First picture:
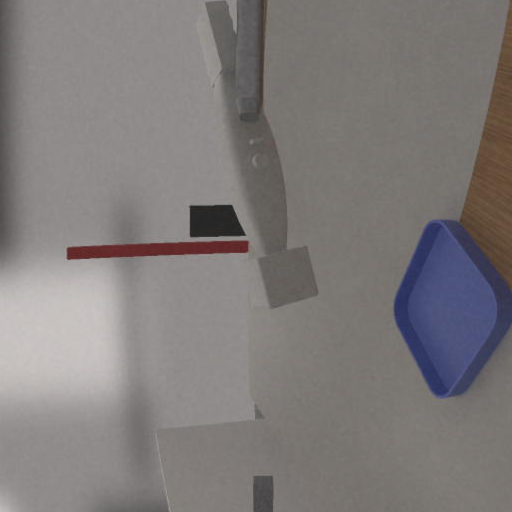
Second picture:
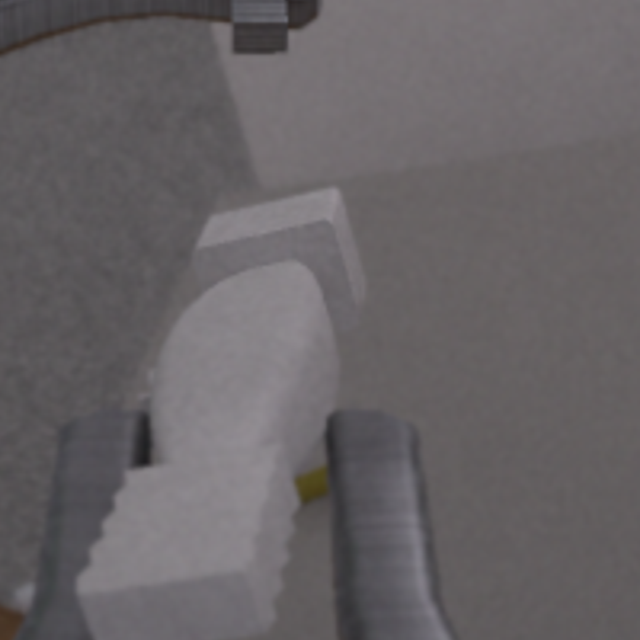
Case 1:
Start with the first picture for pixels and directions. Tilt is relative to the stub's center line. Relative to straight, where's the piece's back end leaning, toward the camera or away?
It's leaning toward the camera.
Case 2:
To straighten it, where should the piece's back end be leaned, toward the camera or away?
It should be leaned away from the camera.
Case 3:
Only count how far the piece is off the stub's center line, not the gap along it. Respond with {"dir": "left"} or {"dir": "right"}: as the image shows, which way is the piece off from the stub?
{"dir": "right"}
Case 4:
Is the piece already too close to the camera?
No
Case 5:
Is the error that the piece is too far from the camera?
Yes
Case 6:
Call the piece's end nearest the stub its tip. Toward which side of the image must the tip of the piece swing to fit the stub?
Left
